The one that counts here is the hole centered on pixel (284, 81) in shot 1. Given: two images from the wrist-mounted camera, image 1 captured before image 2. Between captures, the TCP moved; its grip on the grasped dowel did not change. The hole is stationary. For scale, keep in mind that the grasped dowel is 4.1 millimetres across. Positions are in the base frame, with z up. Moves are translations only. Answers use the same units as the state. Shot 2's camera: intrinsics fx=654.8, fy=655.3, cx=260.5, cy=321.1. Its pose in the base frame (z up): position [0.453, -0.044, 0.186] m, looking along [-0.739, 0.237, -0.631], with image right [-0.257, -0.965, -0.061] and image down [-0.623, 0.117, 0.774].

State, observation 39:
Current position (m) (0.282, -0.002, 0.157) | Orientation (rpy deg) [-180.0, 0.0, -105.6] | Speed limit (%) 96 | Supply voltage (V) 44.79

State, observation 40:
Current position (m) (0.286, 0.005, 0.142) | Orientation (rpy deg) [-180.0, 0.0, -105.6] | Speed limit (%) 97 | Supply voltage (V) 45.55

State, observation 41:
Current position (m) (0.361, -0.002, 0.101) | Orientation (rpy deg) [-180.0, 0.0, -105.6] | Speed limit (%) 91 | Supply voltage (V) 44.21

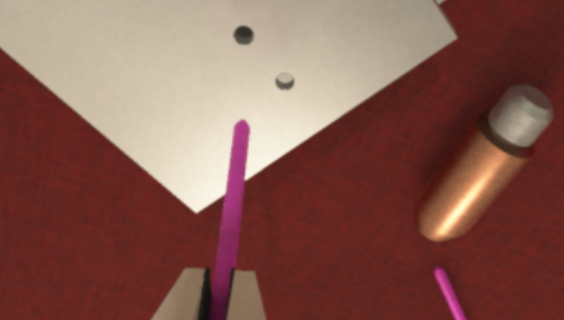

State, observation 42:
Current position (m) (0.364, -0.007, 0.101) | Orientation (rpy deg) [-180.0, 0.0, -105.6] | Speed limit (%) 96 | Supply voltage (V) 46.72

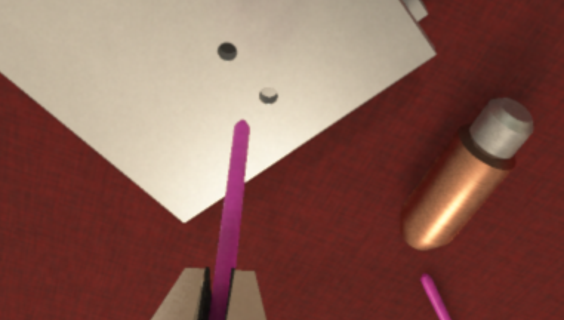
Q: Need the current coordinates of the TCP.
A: (0.364, -0.007, 0.101)

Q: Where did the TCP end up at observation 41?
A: (0.361, -0.002, 0.101)

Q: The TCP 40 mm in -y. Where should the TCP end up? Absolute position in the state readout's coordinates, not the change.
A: (0.364, -0.047, 0.101)
